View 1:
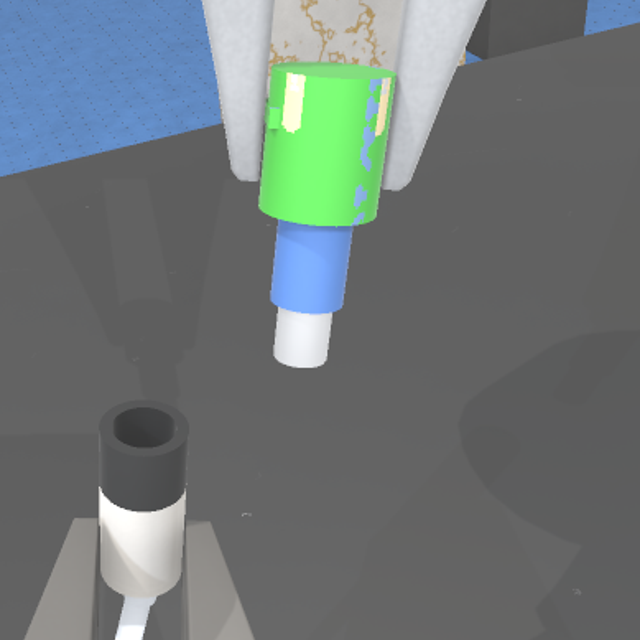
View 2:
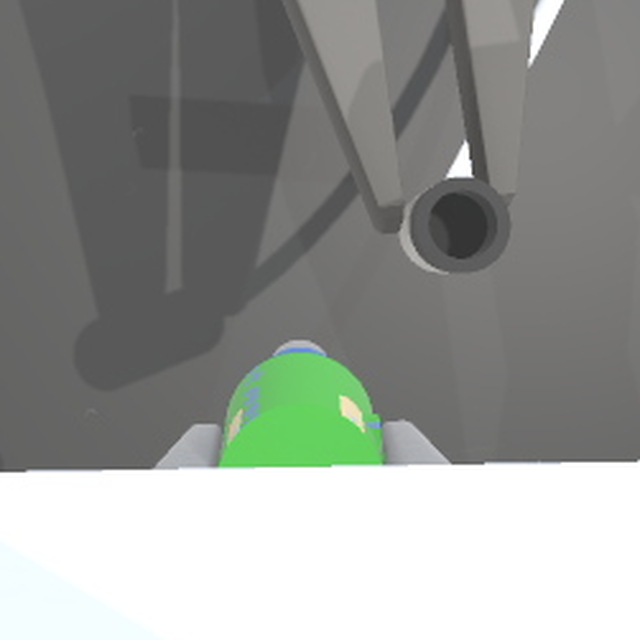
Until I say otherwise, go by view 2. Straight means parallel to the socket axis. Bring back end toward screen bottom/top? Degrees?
Toward screen top, 11°

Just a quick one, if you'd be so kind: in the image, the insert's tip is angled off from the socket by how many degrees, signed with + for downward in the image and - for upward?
-11°

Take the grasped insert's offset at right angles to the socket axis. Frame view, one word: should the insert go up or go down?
up

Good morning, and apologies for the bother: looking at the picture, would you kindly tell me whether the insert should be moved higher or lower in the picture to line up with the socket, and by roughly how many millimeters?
Higher, by 17 mm

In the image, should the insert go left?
No

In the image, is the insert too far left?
Yes

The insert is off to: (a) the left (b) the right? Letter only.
a
